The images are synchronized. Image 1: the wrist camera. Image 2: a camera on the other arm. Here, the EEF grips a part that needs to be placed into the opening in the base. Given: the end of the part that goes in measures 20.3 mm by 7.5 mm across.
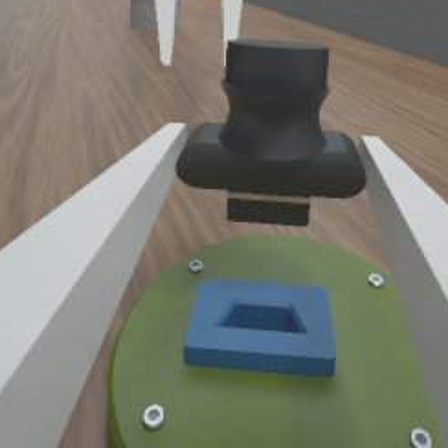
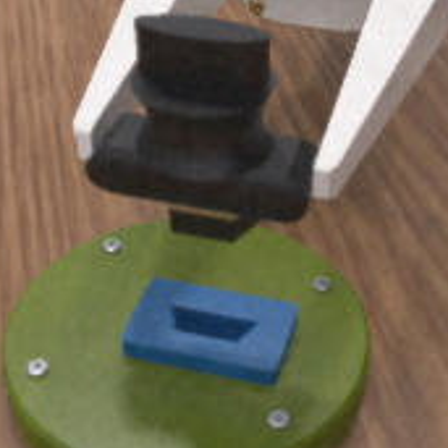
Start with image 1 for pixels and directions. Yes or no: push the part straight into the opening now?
Yes. It's lined up and straight, so slide it straight in.

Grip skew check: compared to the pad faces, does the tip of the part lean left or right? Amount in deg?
0 degrees
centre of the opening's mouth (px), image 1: (261, 314)
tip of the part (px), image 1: (267, 215)
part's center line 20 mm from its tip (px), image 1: (272, 140)
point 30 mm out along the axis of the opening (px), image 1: (268, 206)
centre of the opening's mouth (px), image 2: (210, 321)
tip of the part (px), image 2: (207, 227)
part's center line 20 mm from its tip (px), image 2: (205, 146)
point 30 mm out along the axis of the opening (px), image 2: (207, 217)
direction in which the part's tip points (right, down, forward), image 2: [-0.01, 0.72, 0.69]
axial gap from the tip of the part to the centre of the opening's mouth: 28 mm
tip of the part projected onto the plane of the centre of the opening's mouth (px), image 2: (210, 322)
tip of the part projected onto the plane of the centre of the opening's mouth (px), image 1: (261, 313)
